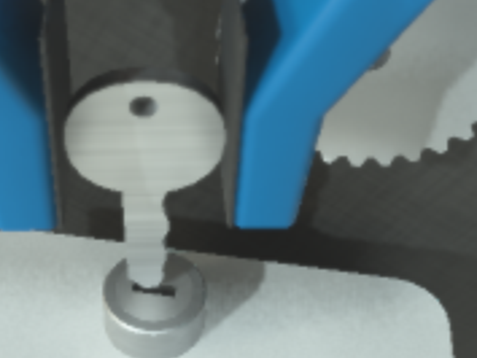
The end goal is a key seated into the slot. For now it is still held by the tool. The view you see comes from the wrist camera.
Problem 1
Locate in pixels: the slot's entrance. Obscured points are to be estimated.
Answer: (154, 288)
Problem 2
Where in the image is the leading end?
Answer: (150, 282)
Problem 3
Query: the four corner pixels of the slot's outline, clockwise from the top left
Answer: (133, 280), (177, 286), (174, 297), (131, 291)
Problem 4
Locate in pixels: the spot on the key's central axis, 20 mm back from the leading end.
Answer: (147, 208)
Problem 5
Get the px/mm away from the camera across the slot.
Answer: 4.6
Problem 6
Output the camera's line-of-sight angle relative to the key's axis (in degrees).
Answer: 34
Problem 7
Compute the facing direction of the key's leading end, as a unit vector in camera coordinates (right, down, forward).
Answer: [0.01, 0.71, 0.70]
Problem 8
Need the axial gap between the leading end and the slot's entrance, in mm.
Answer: 1.5
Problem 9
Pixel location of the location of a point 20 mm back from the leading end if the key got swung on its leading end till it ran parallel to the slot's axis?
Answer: (149, 200)
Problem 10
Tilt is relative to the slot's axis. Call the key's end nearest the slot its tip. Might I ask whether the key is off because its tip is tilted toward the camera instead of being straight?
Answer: No
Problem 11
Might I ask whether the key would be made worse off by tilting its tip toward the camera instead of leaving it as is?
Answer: No
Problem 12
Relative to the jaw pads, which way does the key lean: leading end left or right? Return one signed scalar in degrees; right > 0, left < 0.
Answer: +1
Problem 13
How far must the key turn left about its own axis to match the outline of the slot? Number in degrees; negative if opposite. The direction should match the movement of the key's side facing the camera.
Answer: +11
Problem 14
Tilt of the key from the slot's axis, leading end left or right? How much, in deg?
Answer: 1° right
